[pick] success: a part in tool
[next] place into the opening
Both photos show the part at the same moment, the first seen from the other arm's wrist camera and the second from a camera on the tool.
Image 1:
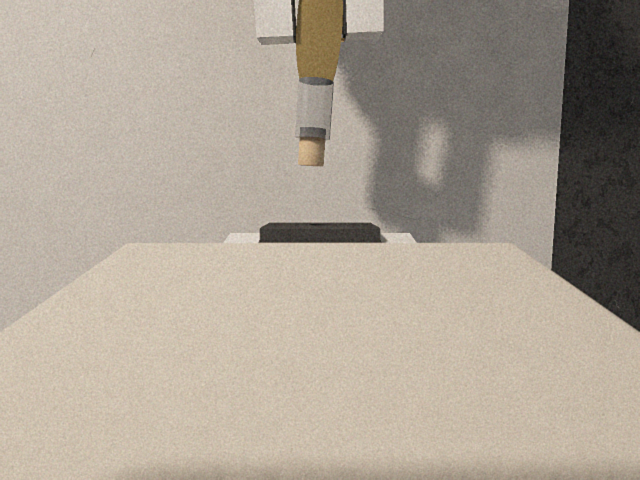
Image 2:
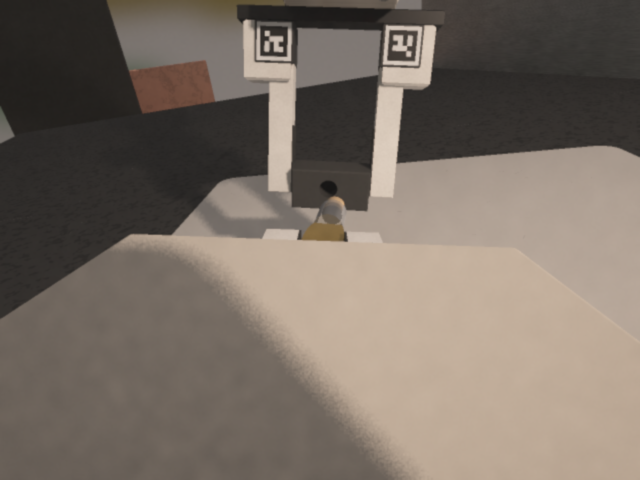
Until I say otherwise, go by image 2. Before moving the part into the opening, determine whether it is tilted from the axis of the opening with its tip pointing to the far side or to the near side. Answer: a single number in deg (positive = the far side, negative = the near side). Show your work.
If it were straight, the part would be seen about 22° from end-on
It's seen about 20° from end-on
Its rear end leans 22 - 20 = 2° to the near side, so its tip points to the far side
Answer: 2
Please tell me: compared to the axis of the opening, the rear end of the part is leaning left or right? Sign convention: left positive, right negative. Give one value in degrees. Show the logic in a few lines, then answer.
Tip at (334, 205)
30 mm back along its center line: (326, 233)
If it were straight, that would be at (331, 237)
The difference has a component of 6.0 px left
At about 2.81 px/mm, that's 6.0 / 2.81 = 2.1 mm
Its rear end leans asin(2.1 / 30) = 4° that way, so its tip points right
Answer: 4
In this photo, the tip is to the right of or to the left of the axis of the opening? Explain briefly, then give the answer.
Tip at (334, 205), opening at (328, 189)
Gap along the axis ≈ 18.8 mm
Pushed straight in, it lands at (336, 190)
Its miss has a component of 8.2 px right
Scale that way ≈ 2.14 px/mm
Offset = 8.2 / 2.14 = 3.8 mm
Answer: right
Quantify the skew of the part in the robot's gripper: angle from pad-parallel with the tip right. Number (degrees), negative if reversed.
7
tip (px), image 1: (310, 165)
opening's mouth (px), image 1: (322, 224)
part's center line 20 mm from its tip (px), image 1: (314, 100)
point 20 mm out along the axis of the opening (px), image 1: (322, 161)
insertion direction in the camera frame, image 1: [0.00, 0.99, 0.11]
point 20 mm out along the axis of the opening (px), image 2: (325, 205)
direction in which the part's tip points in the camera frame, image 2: [0.14, -0.40, 0.90]
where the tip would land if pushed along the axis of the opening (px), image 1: (310, 224)
